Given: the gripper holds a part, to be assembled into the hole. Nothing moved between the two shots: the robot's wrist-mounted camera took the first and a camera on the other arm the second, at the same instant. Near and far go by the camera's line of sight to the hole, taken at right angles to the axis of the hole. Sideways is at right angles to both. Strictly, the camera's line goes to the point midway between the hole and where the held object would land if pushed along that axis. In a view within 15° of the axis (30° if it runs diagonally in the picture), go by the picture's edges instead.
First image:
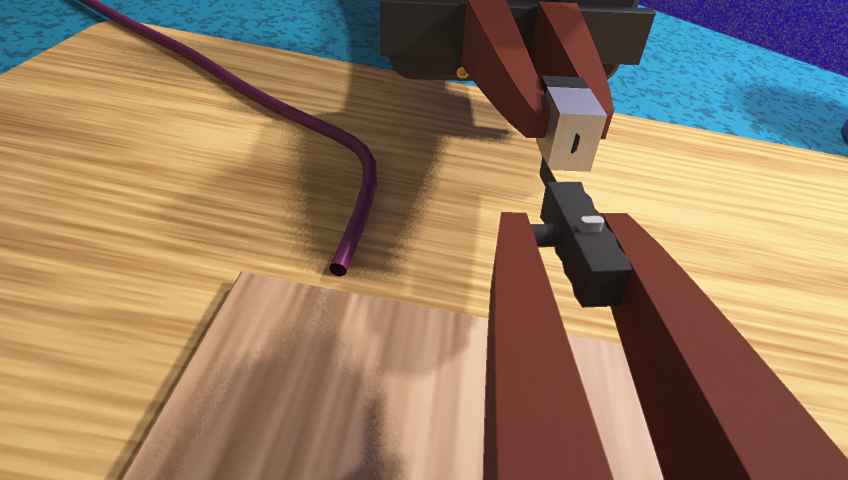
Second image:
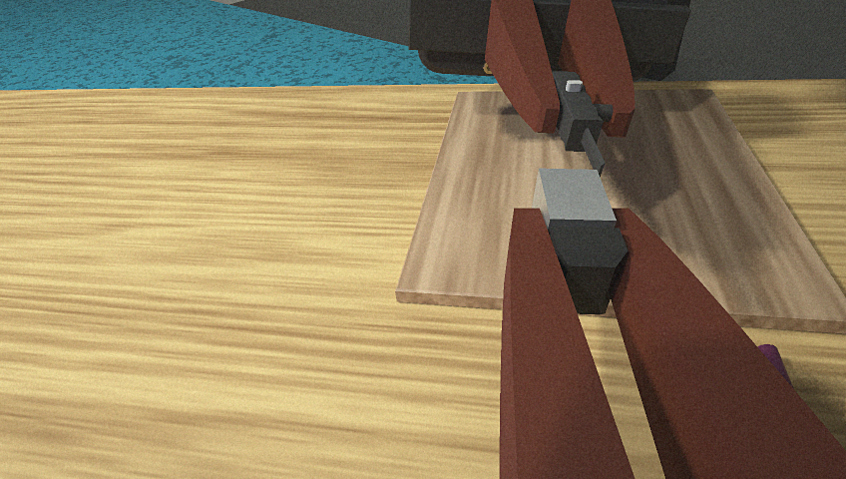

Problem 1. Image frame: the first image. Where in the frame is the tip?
(542, 165)

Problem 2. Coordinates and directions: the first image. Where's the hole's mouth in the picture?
(575, 143)

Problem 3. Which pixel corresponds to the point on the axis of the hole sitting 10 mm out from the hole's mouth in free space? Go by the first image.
(586, 166)

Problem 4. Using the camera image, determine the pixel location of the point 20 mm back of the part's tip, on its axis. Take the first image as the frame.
(569, 218)

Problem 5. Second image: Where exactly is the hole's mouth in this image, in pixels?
(560, 200)

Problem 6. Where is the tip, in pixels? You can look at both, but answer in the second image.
(600, 171)

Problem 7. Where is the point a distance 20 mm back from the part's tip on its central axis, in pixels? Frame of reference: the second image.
(577, 122)

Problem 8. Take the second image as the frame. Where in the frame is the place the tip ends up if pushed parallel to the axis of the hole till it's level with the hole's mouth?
(612, 201)

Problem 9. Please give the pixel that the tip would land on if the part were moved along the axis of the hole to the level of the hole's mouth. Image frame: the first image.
(533, 141)

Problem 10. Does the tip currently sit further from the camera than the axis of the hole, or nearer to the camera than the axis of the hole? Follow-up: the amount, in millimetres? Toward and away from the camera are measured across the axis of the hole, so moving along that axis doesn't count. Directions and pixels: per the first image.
Nearer, 5.3 mm

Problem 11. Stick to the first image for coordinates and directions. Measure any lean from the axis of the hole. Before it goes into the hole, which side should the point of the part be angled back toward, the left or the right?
It should be angled back toward the right.

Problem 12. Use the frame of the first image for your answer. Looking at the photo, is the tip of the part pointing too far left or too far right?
It's pointing too far left.
